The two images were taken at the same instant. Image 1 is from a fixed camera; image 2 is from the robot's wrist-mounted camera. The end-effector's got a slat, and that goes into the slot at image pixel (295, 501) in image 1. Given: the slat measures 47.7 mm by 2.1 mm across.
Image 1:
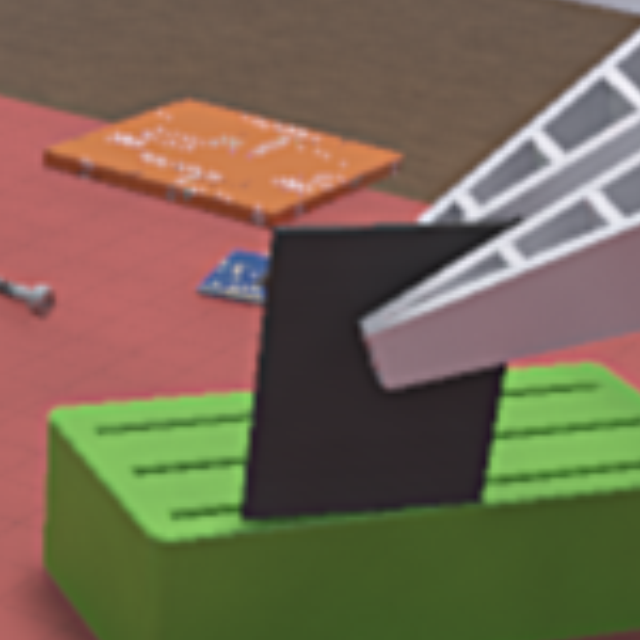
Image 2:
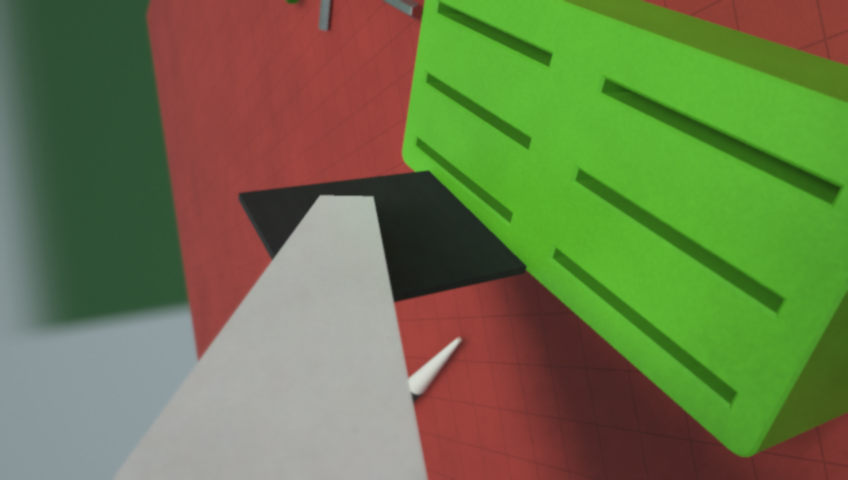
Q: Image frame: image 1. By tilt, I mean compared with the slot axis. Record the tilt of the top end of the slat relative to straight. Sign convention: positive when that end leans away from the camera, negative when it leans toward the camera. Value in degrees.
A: -2.0°
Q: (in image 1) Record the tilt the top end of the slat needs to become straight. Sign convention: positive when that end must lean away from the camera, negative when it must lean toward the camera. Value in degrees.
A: 2.0°
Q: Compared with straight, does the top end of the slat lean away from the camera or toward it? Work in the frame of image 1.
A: toward
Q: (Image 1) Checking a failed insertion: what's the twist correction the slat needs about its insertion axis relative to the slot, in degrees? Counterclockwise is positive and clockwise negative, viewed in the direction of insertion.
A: 3.4°
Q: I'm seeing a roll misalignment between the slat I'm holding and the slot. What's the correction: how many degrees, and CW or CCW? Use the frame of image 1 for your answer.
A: 3.4° CCW
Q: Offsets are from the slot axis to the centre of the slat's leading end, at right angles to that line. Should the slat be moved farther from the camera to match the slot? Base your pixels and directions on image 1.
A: Yes
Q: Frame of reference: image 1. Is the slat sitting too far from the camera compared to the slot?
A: No
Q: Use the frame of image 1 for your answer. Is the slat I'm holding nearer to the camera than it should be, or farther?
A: It's nearer than it should be.
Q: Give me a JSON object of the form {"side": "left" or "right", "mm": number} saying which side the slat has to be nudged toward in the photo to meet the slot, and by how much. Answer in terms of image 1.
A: {"side": "left", "mm": 12}
